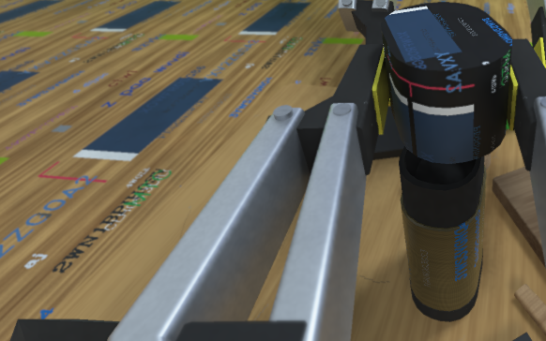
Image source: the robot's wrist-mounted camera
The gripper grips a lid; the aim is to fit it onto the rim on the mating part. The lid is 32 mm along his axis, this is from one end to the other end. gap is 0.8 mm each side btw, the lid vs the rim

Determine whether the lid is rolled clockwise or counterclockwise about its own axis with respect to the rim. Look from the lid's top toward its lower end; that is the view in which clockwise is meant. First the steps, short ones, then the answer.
Across its lower end, its midline runs from [396, 125] to [492, 103]
Matched to the rim, that would run from [398, 107] to [496, 121]
So it's rolled about 32° counterclockwise
=> counterclockwise

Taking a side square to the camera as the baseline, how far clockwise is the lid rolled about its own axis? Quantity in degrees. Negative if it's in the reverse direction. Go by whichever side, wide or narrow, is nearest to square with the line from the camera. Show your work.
Across its lower end, its midline runs from [396, 125] to [492, 103]
Square to the camera, that would run from [395, 115] to [496, 112]
So it's rolled about 17° counterclockwise
=> -17

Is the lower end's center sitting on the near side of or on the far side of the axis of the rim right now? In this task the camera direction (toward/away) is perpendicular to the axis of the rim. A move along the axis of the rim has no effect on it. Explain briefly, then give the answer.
Lower end at [445, 114], rim at [443, 146]
Gap along the axis ≈ 17.2 mm
Pushed straight on, it lands at [446, 151]
Its miss has a component of 4.5 px to the near side
Scale that way ≈ 1.88 px/mm
Offset = 4.5 / 1.88 = 2.4 mm
=> near side

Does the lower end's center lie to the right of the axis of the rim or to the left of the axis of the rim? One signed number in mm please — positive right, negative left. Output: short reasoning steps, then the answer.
Lower end at [445, 114], rim at [443, 146]
Gap along the axis ≈ 17.2 mm
Pushed straight on, it lands at [446, 151]
Its miss has a component of 2.8 px right
Scale that way ≈ 2.68 px/mm
Offset = 2.8 / 2.68 = 1.0 mm
=> 1.0

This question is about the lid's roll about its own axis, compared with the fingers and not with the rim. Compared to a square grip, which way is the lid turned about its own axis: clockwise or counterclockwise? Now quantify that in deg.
17° counterclockwise

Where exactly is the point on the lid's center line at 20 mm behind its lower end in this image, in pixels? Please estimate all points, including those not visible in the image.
[443, 64]

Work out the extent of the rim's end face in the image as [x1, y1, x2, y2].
[399, 112, 485, 190]

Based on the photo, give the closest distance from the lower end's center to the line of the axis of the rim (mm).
2.6

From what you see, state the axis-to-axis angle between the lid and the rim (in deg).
1
